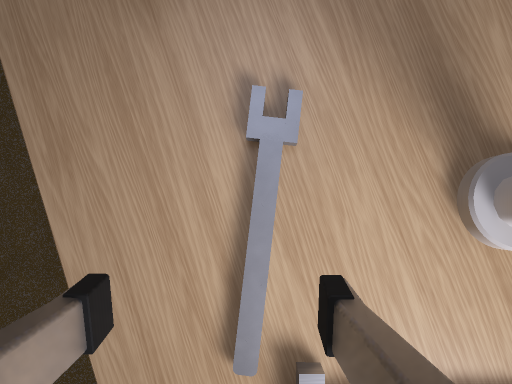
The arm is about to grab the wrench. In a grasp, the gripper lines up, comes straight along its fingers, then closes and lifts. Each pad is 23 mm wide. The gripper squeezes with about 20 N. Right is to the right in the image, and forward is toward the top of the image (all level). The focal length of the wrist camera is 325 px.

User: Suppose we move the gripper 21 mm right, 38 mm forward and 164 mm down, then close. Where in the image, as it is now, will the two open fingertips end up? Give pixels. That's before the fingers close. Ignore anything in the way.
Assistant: (215, 215) and (309, 215)

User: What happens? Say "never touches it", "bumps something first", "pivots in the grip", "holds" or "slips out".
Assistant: holds

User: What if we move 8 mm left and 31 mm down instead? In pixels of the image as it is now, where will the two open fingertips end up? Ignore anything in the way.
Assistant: (124, 285) and (293, 286)

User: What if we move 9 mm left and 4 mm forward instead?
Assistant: (91, 291) and (296, 293)

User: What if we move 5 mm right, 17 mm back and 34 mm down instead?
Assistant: (148, 317) and (316, 318)

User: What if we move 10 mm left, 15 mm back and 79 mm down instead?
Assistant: (149, 292) and (282, 293)

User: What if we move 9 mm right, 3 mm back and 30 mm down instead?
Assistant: (154, 291) and (325, 292)

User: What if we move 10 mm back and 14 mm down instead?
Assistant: (124, 314) and (313, 315)

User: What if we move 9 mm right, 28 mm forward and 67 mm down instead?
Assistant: (174, 230) and (312, 230)

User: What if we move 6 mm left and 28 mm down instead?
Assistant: (124, 286) and (296, 288)
